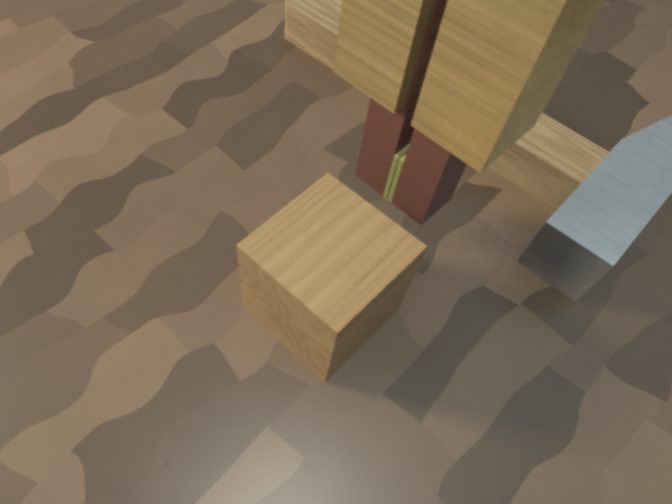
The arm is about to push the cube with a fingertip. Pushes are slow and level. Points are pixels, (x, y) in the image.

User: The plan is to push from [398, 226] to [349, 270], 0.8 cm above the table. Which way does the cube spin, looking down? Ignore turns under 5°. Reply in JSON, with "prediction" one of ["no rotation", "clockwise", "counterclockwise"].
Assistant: {"prediction": "no rotation"}
